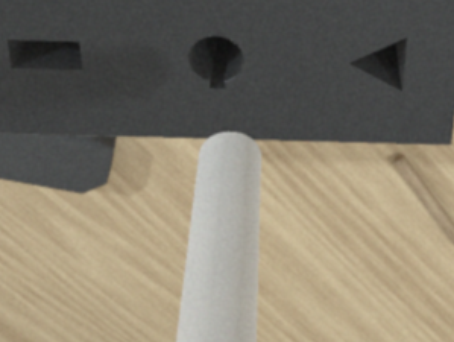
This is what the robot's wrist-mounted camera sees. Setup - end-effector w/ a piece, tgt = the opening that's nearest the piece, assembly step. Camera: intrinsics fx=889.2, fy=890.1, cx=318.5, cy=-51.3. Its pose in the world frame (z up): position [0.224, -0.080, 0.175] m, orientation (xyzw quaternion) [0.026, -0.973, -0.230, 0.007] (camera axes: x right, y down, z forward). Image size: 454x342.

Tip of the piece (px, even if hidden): [230, 154]
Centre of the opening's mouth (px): [216, 59]
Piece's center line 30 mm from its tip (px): [219, 300]
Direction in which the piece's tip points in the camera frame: [-0.04, -0.45, 0.89]
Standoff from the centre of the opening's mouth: 28.3 mm
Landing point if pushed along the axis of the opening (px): [243, 59]
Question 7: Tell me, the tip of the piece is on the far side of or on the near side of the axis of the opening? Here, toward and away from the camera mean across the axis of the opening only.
Near side
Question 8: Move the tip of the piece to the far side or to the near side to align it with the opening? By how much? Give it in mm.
Far side, 1.1 mm
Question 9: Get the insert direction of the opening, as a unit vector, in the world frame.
[0.00, 0.00, -1.00]
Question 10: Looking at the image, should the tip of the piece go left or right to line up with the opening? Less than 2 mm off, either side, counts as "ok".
Left
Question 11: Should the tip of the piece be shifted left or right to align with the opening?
Left
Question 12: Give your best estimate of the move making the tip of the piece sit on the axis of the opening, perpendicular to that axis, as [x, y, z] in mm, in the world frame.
[5.2, 0.4, 0.0]
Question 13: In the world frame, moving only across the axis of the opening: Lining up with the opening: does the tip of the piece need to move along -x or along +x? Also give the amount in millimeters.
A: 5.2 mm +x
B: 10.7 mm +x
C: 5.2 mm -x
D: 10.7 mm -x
A
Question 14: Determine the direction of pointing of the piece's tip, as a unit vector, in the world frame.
[0.04, 0.00, -1.00]
